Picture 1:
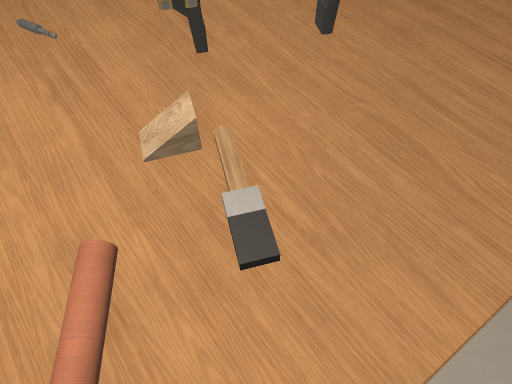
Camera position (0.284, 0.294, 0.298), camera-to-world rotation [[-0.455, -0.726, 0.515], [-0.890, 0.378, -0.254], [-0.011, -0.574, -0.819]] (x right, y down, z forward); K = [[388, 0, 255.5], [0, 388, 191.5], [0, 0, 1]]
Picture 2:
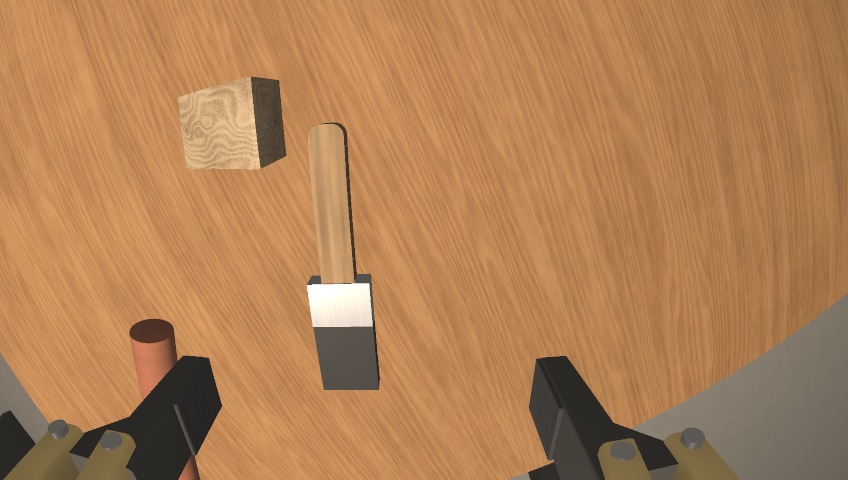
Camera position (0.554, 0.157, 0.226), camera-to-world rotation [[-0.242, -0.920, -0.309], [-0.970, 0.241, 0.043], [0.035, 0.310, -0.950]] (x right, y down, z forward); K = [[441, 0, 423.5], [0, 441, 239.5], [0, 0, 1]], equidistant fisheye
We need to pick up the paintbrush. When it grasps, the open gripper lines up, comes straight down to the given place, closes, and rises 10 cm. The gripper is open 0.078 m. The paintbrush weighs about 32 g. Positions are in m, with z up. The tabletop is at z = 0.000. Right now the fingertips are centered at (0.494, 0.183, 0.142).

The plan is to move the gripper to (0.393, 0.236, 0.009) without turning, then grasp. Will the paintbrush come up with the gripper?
No.

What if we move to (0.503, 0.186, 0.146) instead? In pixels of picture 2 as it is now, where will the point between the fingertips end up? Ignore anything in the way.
(339, 369)

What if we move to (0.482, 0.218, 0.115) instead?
(282, 386)
